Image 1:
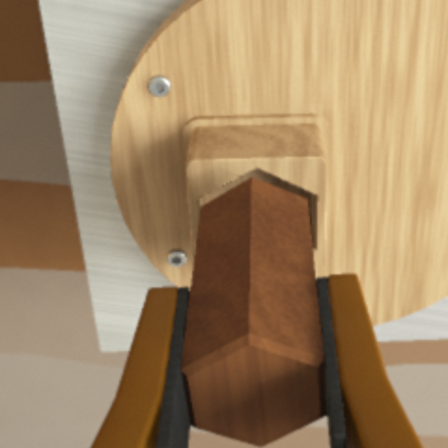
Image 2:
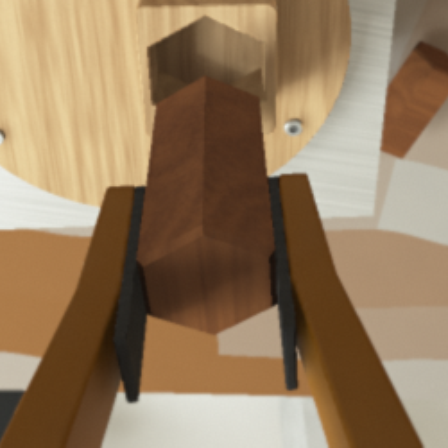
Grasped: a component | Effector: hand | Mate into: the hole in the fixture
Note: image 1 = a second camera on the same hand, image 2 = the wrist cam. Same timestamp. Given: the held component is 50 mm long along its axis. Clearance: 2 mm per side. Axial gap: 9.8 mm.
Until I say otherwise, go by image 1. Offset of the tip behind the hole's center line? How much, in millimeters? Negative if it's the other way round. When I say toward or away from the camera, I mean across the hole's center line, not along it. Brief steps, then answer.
Image 1: tip at (256, 224), hole at (258, 225)
Image 2: tip at (210, 121), hole at (208, 74)
Let g be the gap along the axis, d the offset away from image 1's camera, and s the offset to the right in image 1
s ≈ -0.5 mm
In image 1 it looks -0.1 mm out along the axis: 0.6 g + 0.8 d = -0.1
In image 2 it looks 11.4 mm out along the axis: 0.53 g - 0.84 d + 0.01 s = 11.4
Solving: g = 9.7 mm, d = -7.4 mm
So: -7.4
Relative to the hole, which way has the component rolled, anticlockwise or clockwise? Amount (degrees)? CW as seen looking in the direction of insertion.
anticlockwise, 3°
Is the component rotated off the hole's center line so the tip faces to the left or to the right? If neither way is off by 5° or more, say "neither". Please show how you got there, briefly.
Tip at (256, 224)
50 mm back along its center line: (255, 397)
If it were straight, that would be at (255, 397)
The difference has a component of 0.0 px to the right
At about 5.76 px/mm, that's 0.0 / 5.76 = 0.0 mm
Its back end leans asin(0.0 / 50) = 0° that way
So: neither
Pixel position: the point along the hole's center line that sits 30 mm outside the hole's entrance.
(258, 309)
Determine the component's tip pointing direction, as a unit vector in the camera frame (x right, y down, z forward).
[-0.05, -0.46, 0.88]
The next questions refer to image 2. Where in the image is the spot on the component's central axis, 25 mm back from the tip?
(209, 192)
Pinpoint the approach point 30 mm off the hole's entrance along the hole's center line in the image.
(207, 150)
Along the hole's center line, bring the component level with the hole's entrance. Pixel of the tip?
(210, 99)
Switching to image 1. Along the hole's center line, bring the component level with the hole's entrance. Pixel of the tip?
(256, 200)
